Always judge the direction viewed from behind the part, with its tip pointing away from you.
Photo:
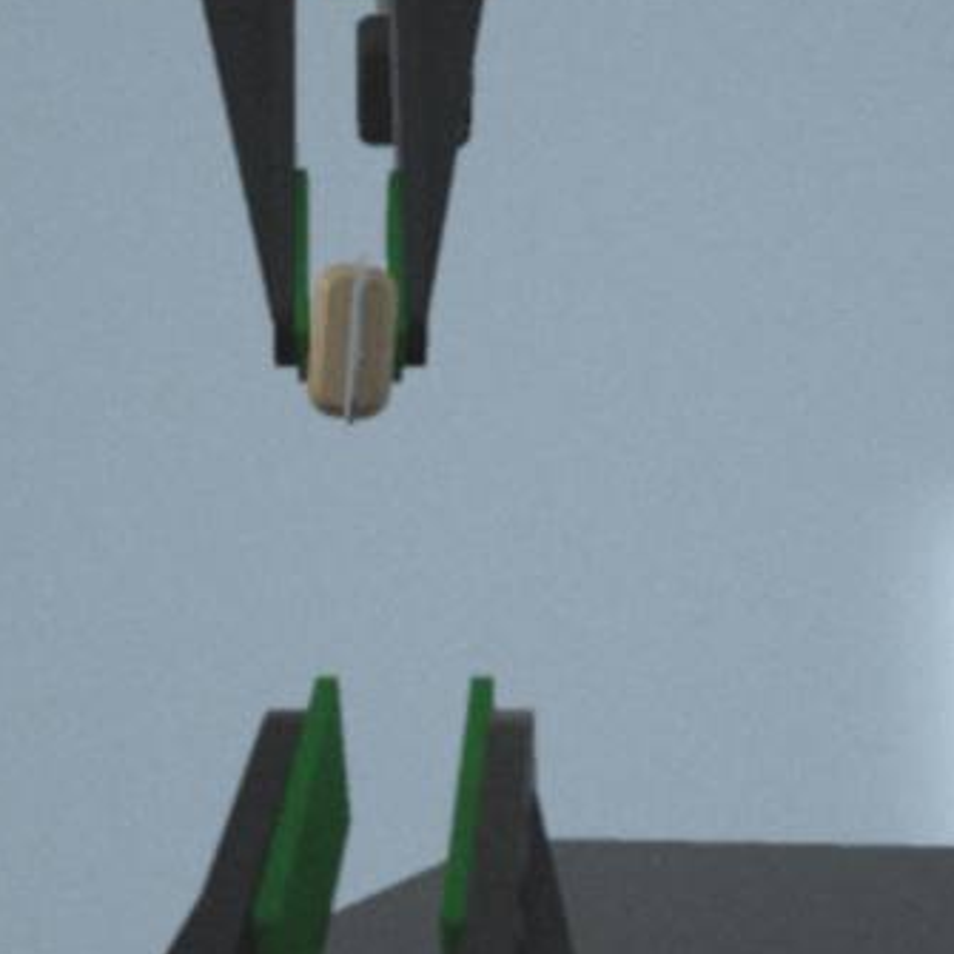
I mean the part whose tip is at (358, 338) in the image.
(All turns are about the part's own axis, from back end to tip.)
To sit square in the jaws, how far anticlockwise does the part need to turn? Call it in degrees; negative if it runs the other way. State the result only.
-5

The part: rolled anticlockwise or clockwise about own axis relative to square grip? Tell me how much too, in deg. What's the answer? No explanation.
Anticlockwise, 5°
